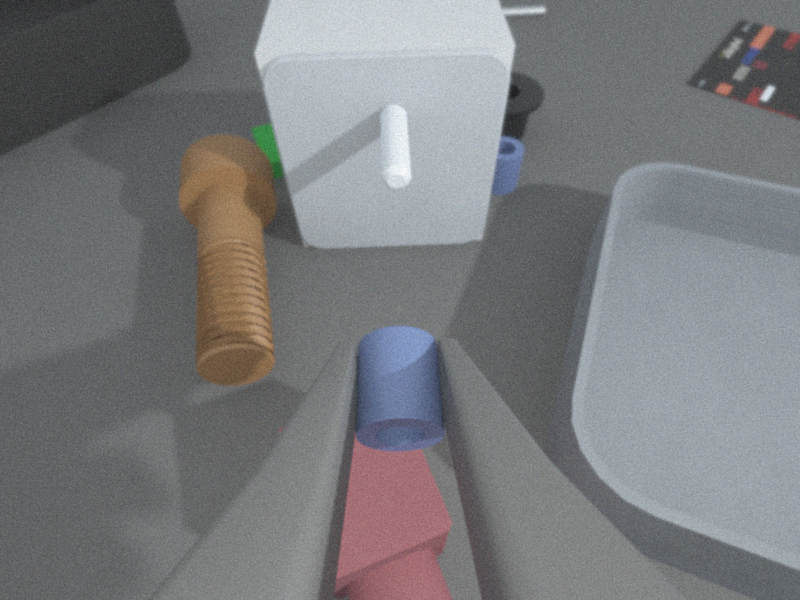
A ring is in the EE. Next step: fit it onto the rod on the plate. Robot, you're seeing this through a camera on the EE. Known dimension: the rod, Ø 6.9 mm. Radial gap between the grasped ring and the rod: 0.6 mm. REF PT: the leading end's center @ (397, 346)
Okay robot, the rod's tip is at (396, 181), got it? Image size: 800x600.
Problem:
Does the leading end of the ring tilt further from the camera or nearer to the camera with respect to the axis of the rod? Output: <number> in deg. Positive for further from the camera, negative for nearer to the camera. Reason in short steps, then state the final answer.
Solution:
If it were straight, the ring would be seen about 58° from end-on
It's seen about 59° from end-on
Its back end leans 59 - 58 = 1° further from the camera, so its leading end points nearer to the camera
Answer: -1

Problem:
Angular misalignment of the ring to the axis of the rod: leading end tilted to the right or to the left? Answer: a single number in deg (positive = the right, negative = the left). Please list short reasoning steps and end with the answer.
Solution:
Leading end at (397, 346)
10 mm back along its center line: (399, 398)
If it were straight, that would be at (399, 398)
The difference has a component of 0.2 px to the left
At about 6.0 px/mm, that's 0.2 / 6.0 = 0.0 mm
Its back end leans asin(0.0 / 10) = 0° that way
Answer: 0

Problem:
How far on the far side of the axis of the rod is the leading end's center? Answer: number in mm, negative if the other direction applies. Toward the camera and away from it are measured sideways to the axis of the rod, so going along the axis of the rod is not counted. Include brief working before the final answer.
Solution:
Leading end at (397, 346), rod at (396, 181)
Gap along the axis ≈ 44.5 mm
Pushed straight on, it lands at (391, 184)
Its miss has a component of 3.3 px further from the camera
Scale that way ≈ 3.41 px/mm
Offset = 3.3 / 3.41 = 1.0 mm
Answer: 1.0

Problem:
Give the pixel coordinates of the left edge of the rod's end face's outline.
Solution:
(387, 181)

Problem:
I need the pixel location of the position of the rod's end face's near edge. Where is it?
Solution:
(396, 173)

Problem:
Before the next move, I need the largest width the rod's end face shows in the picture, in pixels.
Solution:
18 px

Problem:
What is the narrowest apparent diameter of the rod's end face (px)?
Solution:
14 px

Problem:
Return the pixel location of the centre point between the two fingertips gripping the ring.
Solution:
(398, 368)

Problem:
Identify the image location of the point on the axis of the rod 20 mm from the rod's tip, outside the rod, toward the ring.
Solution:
(399, 243)

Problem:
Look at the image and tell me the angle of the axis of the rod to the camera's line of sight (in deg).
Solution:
39°

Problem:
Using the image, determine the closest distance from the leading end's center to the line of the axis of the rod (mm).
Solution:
1.6 mm
